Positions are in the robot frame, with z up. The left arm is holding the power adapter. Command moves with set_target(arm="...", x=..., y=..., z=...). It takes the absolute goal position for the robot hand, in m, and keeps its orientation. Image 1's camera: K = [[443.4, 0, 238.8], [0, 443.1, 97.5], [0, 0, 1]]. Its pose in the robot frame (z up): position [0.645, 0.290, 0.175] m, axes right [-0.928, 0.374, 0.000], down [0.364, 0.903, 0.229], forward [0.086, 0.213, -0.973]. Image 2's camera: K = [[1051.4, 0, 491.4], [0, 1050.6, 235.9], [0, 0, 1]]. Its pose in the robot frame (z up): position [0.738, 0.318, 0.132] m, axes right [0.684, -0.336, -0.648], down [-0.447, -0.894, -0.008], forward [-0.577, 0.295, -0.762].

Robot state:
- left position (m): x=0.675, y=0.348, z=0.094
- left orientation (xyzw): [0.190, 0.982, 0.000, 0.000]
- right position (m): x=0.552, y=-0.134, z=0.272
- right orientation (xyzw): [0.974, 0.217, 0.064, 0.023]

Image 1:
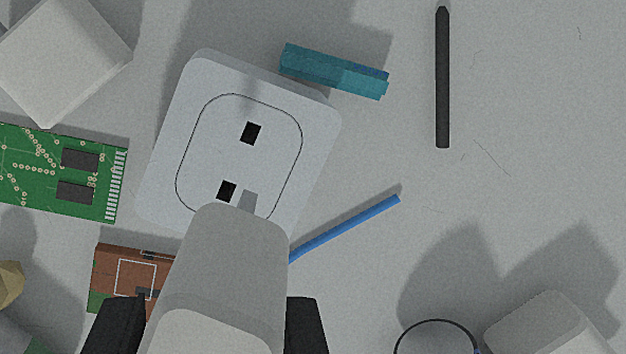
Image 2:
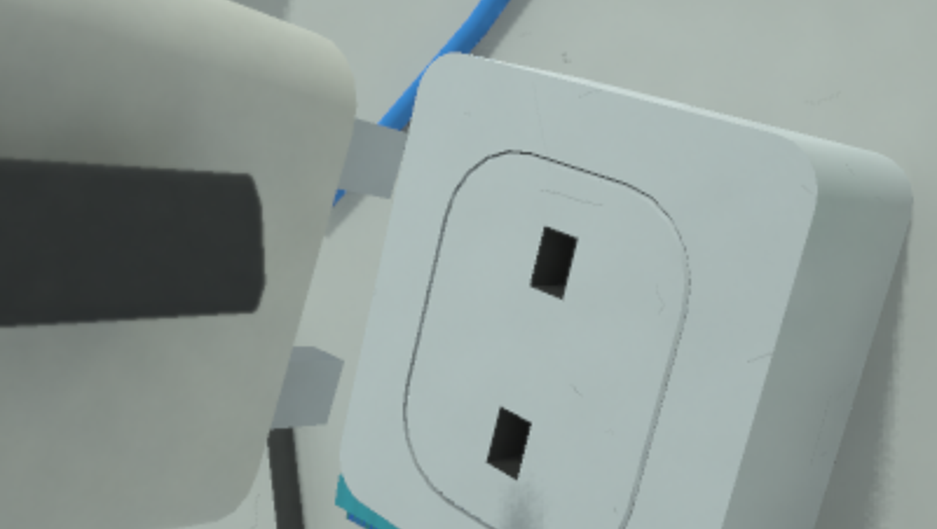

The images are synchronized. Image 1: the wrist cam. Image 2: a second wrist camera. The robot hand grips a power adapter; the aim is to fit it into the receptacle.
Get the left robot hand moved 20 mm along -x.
set_target(arm="left", x=0.655, y=0.348, z=0.094)
